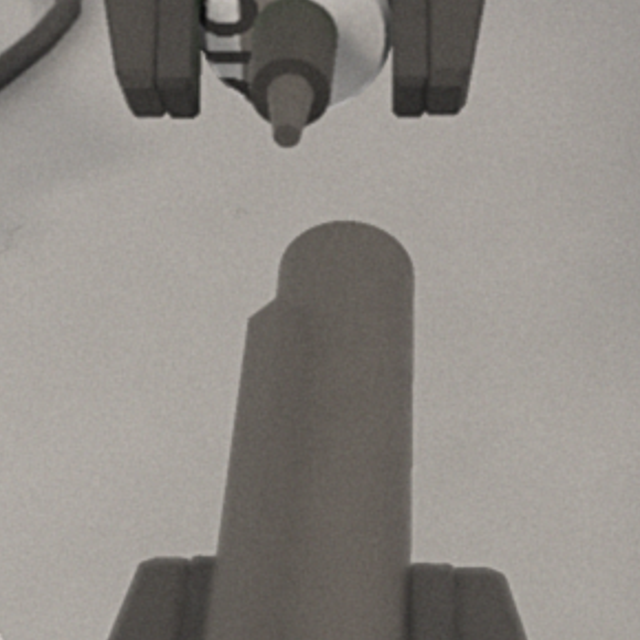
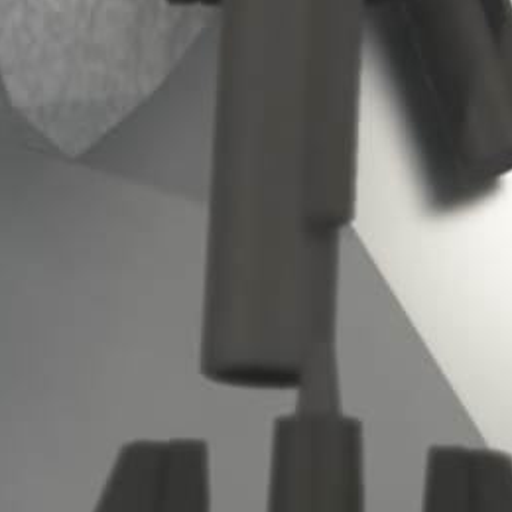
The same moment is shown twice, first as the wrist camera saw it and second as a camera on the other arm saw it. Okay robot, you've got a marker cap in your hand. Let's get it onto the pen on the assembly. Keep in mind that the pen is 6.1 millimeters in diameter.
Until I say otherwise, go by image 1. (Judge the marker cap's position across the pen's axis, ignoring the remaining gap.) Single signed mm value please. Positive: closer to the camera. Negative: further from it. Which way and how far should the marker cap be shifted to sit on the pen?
10.8
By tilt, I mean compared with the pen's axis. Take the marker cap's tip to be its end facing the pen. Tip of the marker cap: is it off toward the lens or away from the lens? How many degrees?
Away from the lens, 2°
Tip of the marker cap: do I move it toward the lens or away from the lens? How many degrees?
Toward the lens, 2°
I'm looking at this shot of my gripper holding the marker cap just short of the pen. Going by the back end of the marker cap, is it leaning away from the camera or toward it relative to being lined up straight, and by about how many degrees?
Toward the camera, 2°
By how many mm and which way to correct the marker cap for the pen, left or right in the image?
4.5 mm left
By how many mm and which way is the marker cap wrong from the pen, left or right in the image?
4.5 mm right
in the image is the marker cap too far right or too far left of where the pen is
too far right
